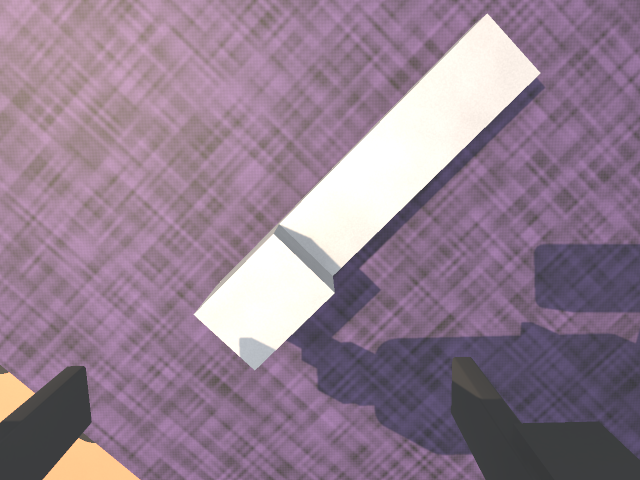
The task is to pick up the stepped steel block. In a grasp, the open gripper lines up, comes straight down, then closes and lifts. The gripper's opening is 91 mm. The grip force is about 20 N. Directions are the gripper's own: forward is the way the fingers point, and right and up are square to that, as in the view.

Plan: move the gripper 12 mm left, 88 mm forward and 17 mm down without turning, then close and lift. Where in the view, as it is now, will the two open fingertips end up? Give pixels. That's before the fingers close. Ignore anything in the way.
(160, 333) and (368, 328)

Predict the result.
It slips out as the fingers close.
